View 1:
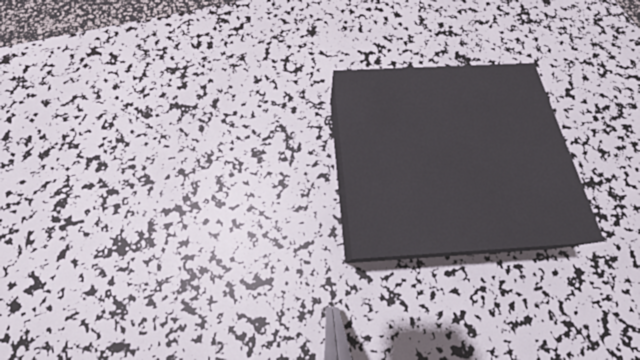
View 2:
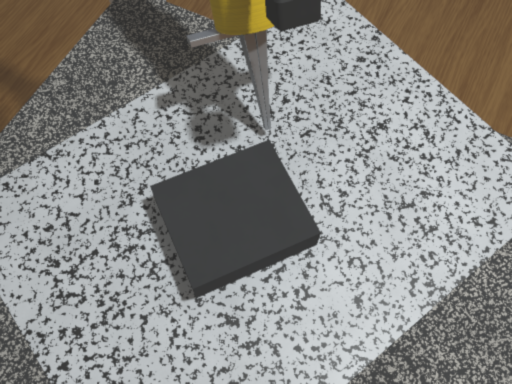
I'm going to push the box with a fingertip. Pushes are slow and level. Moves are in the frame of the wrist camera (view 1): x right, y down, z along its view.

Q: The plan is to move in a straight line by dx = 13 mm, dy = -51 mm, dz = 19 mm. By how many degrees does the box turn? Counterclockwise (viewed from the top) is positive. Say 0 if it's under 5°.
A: -13

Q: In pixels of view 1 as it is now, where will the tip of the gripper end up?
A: [354, 202]
